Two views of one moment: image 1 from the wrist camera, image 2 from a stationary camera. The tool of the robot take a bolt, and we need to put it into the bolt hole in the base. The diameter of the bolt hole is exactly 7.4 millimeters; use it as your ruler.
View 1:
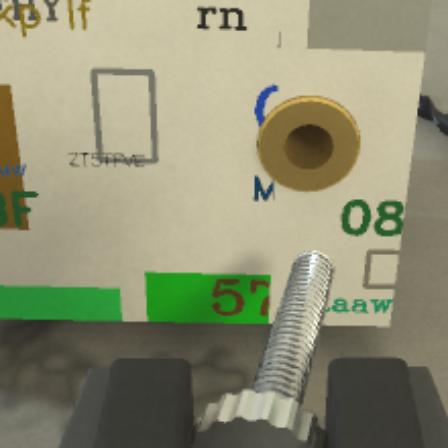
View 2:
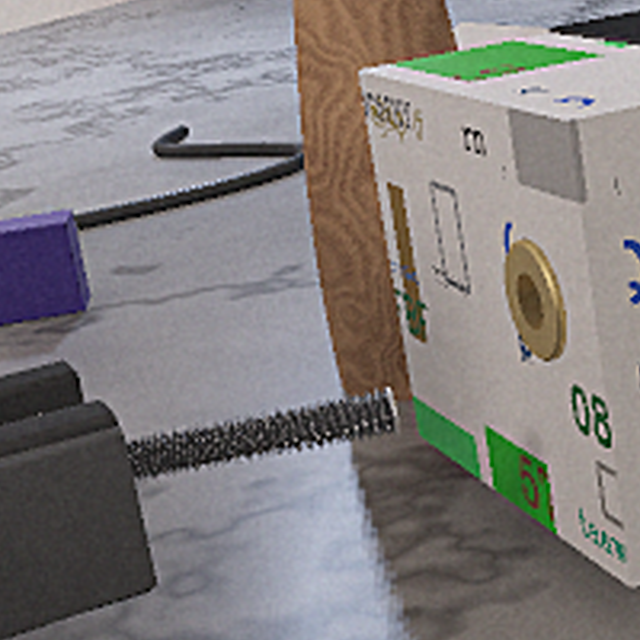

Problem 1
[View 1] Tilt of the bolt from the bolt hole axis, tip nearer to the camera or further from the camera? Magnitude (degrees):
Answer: 3° further
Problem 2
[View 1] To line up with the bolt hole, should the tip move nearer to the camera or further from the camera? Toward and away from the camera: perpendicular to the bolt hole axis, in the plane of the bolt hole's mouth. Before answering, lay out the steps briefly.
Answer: View 1: tip at [314, 267], bolt hole at [308, 147]
View 2: tip at [394, 410], bolt hole at [529, 301]
Let g be the gap along the axis, d the offset away from view 1's camera, and s the offset to the right in view 1
s ≈ -0.9 mm
In view 1 it looks 16.4 mm out along the axis: 0.43 g + 0.9 d + 0.01 s = 16.4
In view 2 it looks 19.3 mm out along the axis: 0.93 g + 0.06 d - 0.37 s = 19.3
Solving: g = 19.8 mm, d = 8.8 mm
Answer: Nearer
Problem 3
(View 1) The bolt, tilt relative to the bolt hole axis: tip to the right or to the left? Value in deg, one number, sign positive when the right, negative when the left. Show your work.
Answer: Tip at [314, 267]
30 mm back along its center line: [273, 407]
If it were straight, that would be at [328, 417]
The difference has a component of 53.3 px to the left
At about 9.19 px/mm, that's 53.3 / 9.19 = 5.8 mm
Its back end leans asin(5.8 / 30) = 11° that way, so its tip points to the right
Answer: 11
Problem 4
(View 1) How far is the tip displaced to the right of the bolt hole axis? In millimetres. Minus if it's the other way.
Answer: -0.9
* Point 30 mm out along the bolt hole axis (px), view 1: [320, 252]
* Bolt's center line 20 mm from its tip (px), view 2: [227, 442]
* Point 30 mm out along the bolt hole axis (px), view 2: [300, 363]
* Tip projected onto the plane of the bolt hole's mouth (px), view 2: [540, 368]
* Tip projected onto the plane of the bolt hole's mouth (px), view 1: [307, 198]
